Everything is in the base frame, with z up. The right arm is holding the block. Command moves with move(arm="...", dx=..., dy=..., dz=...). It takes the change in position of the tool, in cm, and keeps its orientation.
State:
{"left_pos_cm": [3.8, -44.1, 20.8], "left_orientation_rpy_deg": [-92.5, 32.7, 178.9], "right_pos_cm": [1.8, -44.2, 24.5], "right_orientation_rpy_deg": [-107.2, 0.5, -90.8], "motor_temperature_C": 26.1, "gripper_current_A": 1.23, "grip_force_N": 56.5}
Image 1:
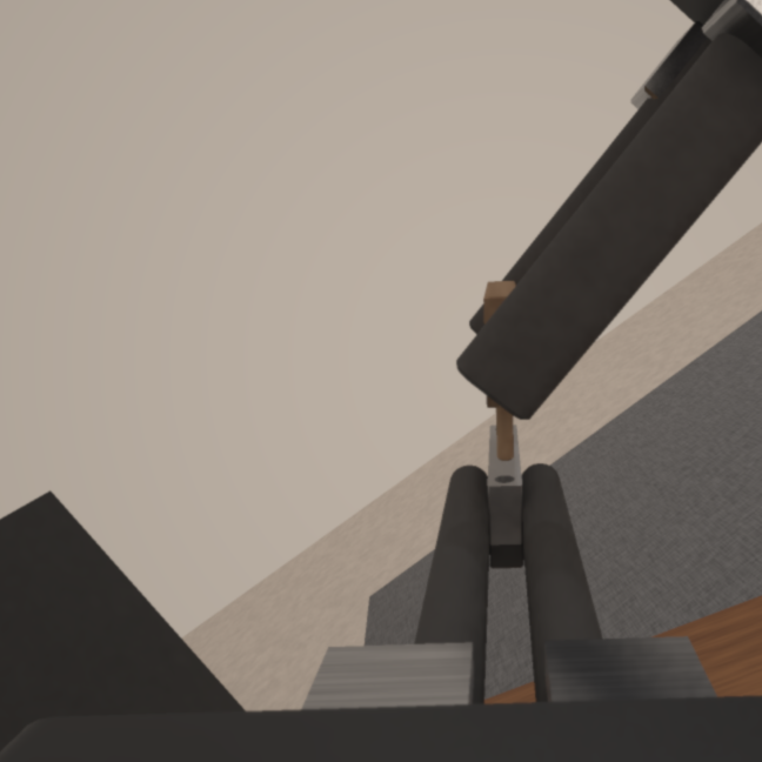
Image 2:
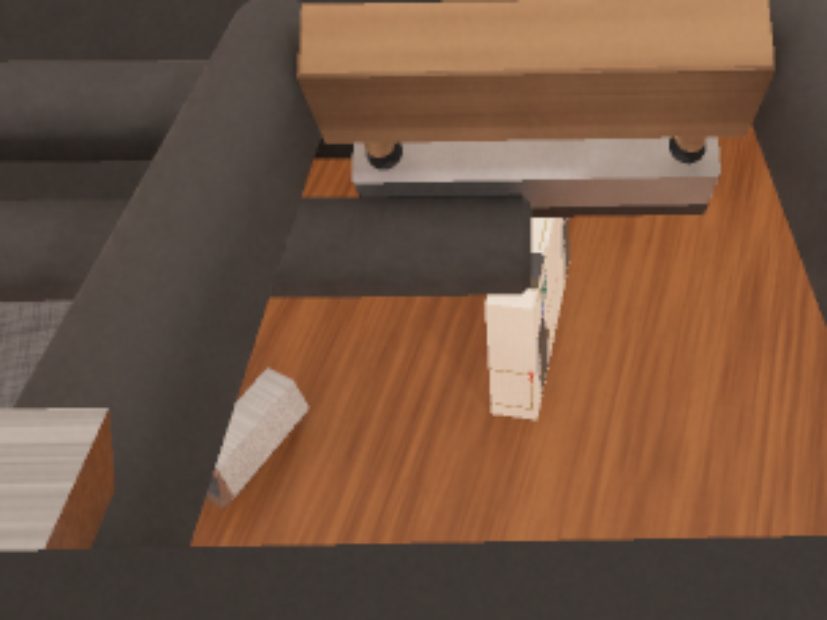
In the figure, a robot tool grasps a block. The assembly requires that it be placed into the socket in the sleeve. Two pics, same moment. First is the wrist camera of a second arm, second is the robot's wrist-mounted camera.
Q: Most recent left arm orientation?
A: [-92.5, 32.7, 178.9]
